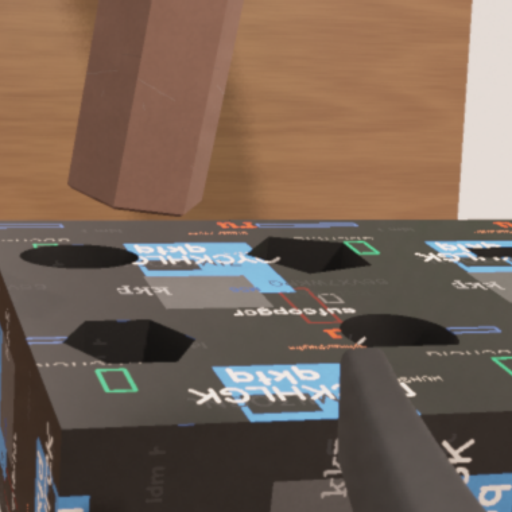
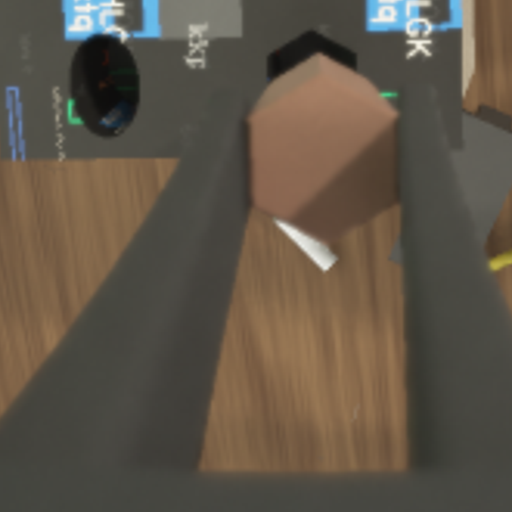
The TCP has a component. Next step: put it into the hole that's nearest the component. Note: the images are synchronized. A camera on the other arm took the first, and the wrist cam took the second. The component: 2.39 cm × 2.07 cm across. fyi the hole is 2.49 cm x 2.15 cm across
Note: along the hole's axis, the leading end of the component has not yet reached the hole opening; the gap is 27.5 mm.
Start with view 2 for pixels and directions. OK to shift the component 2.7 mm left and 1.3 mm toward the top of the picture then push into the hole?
No. Swing the component's rear end 2° left and 7° toward the bottom of the picture, pivoting on its tip. Then make that move, and push it straight in.
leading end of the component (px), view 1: [134, 195]
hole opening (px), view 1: [129, 340]
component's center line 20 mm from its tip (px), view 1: [156, 80]
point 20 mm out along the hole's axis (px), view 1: [136, 233]
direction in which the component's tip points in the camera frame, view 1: [-0.18, 0.92, 0.35]
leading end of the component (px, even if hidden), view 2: [320, 108]
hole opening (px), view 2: [312, 80]
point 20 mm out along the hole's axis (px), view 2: [309, 95]
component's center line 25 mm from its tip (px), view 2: [320, 118]
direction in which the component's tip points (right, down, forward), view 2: [-0.04, -0.04, 1.00]
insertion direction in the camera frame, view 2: [0.00, -0.16, 0.99]
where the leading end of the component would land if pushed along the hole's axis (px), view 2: [323, 85]
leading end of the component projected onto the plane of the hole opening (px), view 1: [125, 346]
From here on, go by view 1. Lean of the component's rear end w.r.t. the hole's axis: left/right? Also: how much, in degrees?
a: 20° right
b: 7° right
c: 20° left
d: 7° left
b
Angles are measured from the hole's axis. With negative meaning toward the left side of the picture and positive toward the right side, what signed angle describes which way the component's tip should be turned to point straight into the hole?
+7°
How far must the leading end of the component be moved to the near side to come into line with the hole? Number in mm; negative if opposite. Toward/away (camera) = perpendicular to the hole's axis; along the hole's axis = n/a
-2.9
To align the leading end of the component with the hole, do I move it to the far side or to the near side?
far side
